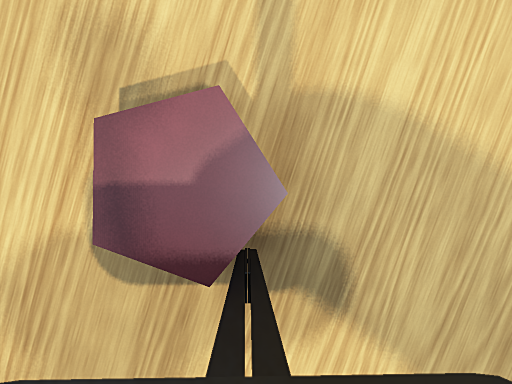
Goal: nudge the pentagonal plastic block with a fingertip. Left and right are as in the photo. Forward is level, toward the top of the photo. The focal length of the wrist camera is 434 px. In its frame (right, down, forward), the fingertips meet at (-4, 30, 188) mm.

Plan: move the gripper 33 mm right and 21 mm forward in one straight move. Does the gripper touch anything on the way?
No.

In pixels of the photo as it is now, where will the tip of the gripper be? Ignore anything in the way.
(324, 214)

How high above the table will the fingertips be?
12 mm
